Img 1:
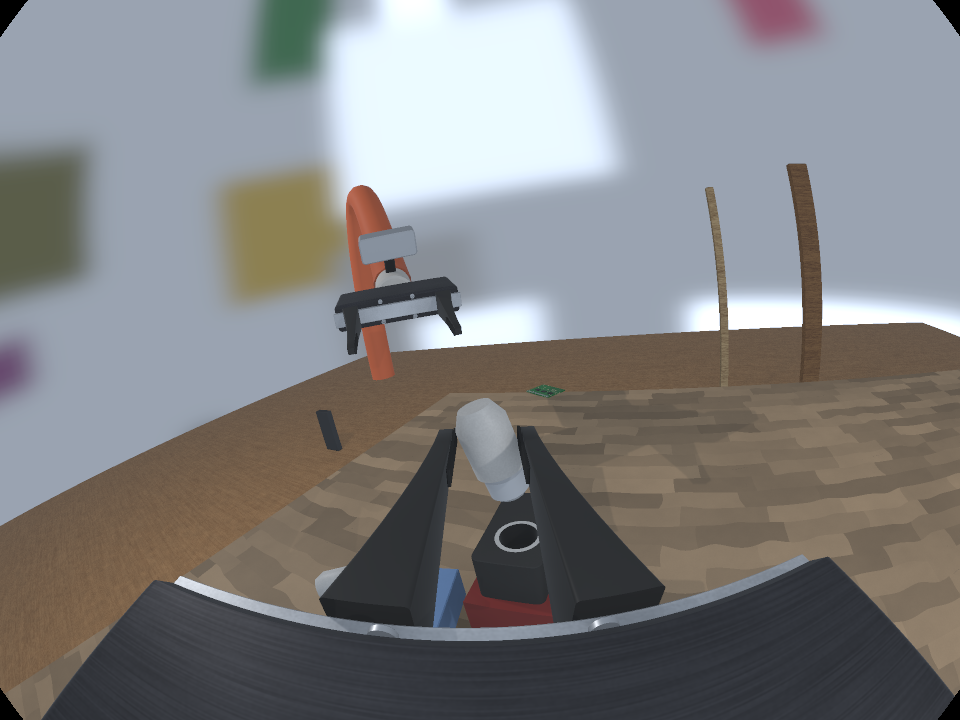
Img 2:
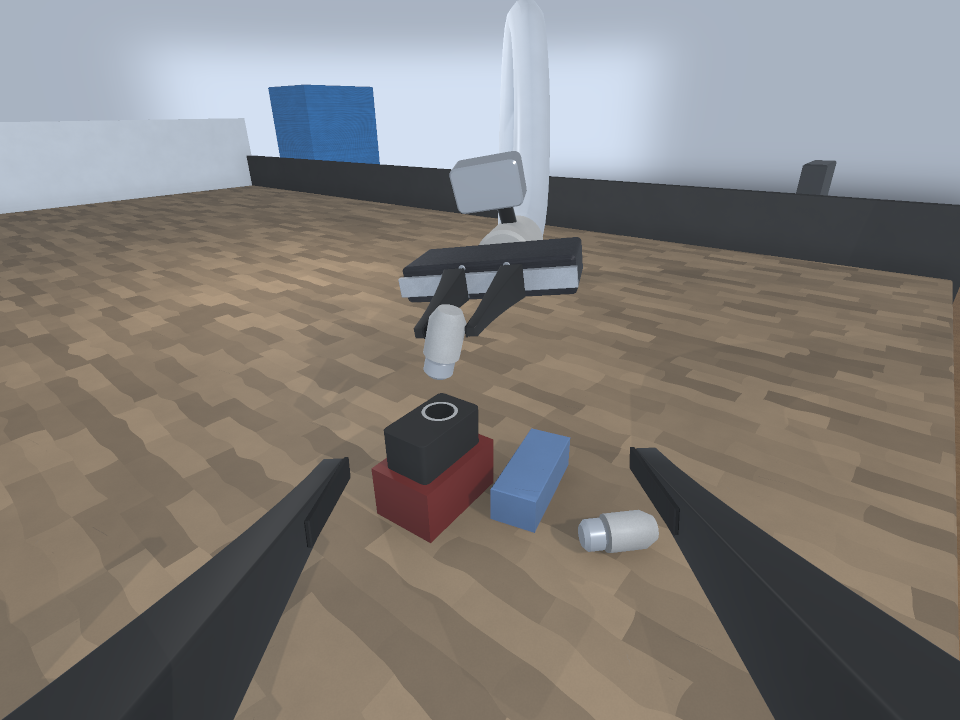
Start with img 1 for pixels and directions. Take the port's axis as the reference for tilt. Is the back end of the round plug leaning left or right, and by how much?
Left, 13°
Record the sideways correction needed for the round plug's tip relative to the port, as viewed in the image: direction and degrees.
Left, 13°
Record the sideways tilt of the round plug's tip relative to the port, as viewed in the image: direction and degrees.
Right, 13°
